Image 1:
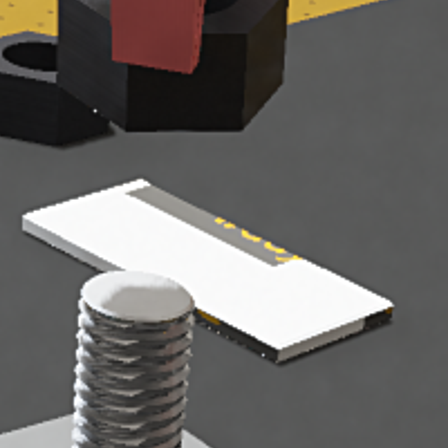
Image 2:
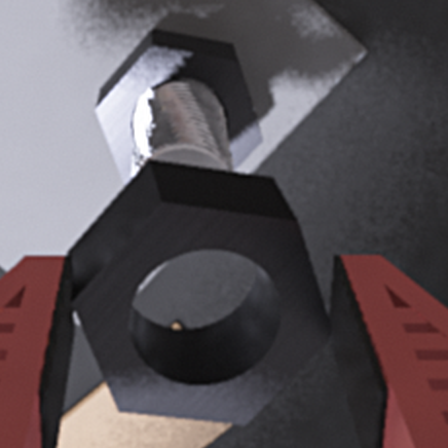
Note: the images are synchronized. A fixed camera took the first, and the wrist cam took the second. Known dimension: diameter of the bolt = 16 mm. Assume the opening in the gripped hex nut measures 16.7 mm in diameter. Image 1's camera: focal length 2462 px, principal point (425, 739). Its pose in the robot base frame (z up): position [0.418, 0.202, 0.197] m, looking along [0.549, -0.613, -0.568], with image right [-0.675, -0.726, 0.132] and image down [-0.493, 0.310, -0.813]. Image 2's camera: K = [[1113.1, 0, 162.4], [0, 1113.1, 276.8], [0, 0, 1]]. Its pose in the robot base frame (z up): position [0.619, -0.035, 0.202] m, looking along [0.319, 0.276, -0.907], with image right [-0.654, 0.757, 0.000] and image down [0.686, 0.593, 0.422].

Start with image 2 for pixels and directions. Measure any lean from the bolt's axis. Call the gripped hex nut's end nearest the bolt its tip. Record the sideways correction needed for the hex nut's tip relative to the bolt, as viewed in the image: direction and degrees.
Right, 6.5°

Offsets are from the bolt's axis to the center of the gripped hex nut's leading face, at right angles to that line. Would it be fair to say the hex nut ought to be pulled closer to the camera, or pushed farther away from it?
pushed

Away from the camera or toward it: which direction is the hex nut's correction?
Away from the camera.
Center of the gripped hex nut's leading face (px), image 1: (170, 85)
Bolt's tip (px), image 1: (138, 293)
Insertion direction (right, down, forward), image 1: [-0.13, 0.81, 0.57]
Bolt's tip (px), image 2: (183, 196)
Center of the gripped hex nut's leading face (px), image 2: (188, 266)
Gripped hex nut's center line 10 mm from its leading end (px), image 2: (200, 304)
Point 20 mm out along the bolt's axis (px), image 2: (185, 251)
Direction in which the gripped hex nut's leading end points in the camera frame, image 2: [-0.11, -0.43, 0.89]
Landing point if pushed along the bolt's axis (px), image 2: (184, 180)
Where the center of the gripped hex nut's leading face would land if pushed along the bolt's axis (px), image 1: (154, 296)

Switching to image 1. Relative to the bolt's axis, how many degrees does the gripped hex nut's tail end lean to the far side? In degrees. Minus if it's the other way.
-6.3
